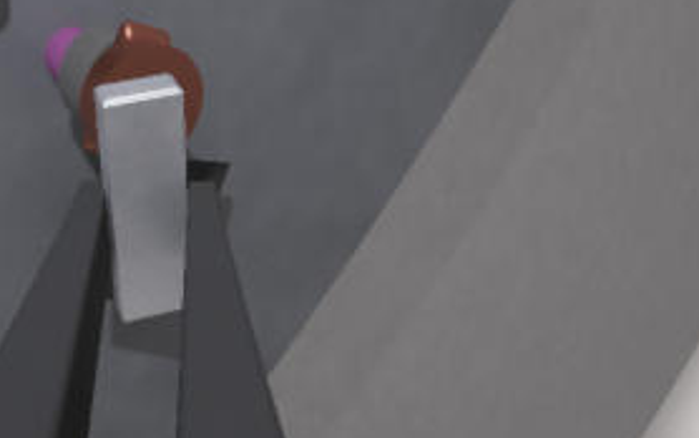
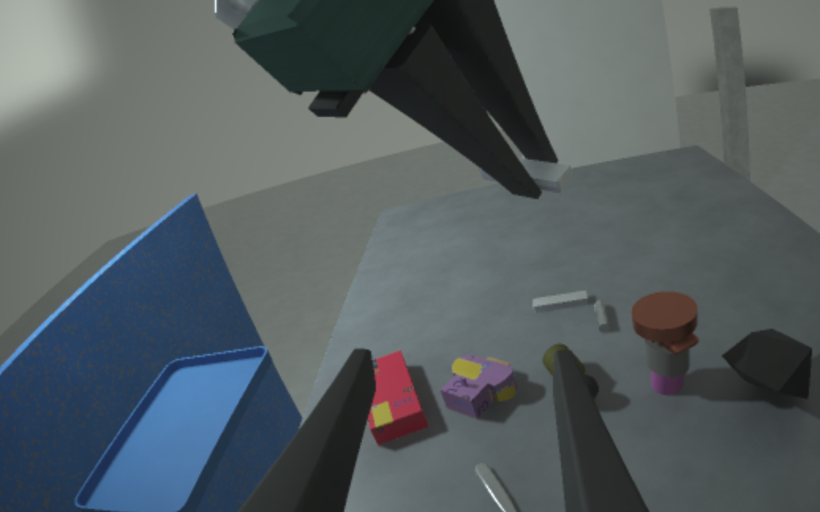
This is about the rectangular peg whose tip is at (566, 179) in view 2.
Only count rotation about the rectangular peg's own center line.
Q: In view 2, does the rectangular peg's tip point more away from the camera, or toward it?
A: Toward
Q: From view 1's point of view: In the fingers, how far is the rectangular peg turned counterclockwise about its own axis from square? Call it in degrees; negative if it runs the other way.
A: 20
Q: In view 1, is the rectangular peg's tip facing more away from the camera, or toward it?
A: Away
